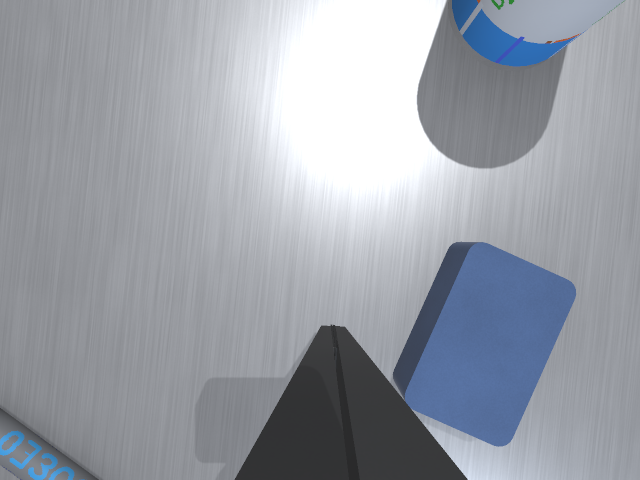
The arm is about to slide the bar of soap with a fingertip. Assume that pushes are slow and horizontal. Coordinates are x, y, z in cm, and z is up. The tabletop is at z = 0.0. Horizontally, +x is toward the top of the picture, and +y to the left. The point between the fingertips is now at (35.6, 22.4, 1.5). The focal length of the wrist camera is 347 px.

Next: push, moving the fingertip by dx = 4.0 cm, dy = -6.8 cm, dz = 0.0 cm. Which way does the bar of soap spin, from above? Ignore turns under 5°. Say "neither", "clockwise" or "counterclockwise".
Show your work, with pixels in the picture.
The push goes from (332, 336) to (475, 250).
In the picture, it goes mostly right.
The center of mass is at (478, 337).
The push's line passes above the center of mass.
Pushing right, above the center of mass, turns it clockwise.
Answer: clockwise
